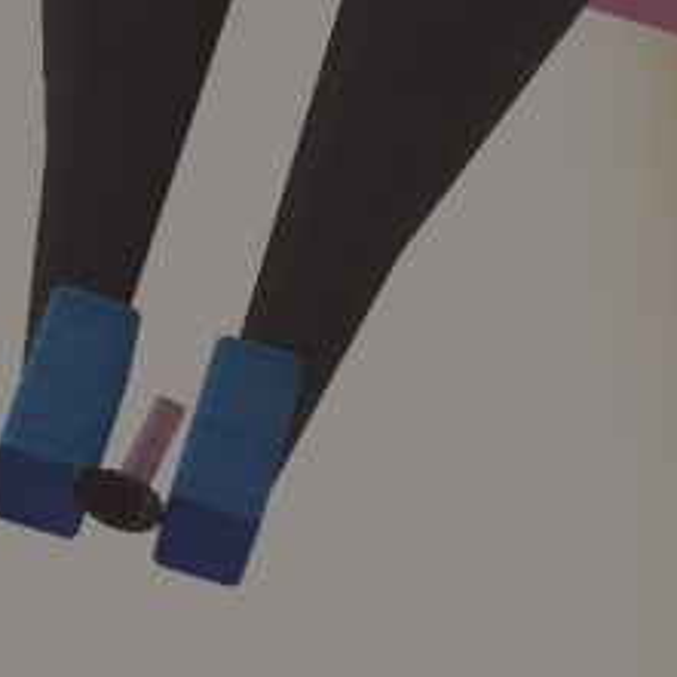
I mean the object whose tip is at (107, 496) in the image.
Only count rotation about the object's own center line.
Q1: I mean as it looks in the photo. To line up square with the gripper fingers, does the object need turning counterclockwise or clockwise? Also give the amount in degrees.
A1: counterclockwise, 10°
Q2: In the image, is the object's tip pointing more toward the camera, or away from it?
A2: toward
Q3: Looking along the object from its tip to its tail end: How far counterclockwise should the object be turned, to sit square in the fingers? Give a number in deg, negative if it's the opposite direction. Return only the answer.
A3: +10
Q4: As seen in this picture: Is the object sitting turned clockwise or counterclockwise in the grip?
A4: clockwise
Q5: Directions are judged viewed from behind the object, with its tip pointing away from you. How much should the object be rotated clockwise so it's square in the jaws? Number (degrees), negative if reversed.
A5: +10
